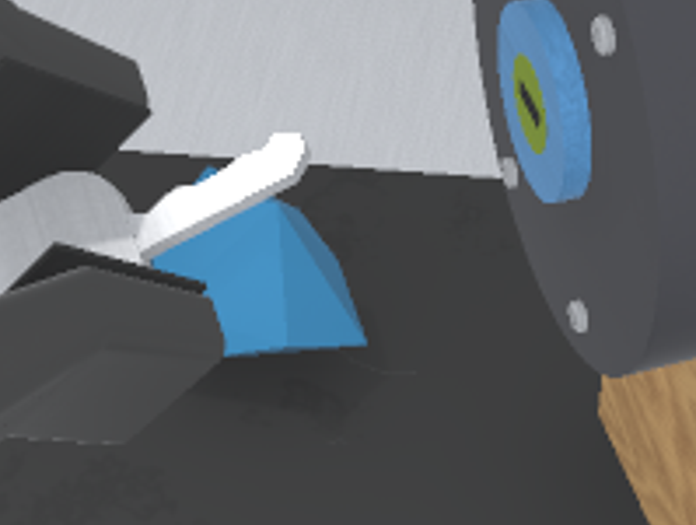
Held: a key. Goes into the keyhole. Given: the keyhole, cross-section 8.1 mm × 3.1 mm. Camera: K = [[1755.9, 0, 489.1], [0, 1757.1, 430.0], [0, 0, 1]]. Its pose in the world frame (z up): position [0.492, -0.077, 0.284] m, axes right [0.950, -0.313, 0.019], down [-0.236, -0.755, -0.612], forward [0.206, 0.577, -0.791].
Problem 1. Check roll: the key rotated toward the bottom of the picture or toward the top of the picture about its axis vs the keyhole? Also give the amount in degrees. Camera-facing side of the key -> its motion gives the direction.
Unclear from this view: somewhere between 13° up and 16° down. I'd look again from closer, or from another side.
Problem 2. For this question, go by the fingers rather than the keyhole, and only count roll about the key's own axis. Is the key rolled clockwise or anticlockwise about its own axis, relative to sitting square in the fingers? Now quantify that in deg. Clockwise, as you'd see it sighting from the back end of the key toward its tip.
Unclear from this view: somewhere between 18° clockwise and 11° anticlockwise. A closer look or another angle would help.
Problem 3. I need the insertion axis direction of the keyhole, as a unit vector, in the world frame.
[1.00, 0.00, 0.00]
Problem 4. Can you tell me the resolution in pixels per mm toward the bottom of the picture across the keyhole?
7.6
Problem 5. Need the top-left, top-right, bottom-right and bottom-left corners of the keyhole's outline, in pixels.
(520, 75), (540, 115), (539, 132), (519, 93)
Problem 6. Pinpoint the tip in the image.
(305, 145)
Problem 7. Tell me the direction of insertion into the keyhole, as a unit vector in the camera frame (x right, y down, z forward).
[0.95, -0.24, 0.21]
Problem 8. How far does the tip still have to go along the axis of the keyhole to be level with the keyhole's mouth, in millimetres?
30.0 mm
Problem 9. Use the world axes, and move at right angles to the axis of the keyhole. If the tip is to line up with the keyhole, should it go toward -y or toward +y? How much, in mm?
-y, 3.5 mm
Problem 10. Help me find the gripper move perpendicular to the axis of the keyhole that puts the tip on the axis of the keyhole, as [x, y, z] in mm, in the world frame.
[0.0, -3.5, 2.4]
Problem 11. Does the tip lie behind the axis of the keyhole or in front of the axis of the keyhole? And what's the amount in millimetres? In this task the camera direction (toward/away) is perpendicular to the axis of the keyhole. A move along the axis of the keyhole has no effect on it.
Behind, 4.2 mm
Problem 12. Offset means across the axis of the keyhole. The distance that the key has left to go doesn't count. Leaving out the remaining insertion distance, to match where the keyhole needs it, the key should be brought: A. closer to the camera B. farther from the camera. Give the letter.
A
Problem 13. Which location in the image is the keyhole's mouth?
(529, 104)
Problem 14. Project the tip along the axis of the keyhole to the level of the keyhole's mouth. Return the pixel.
(520, 100)
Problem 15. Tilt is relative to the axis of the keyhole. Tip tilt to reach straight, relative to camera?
15° away from the camera.
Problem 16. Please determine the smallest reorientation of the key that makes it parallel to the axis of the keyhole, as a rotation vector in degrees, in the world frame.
[0, 22, 0]
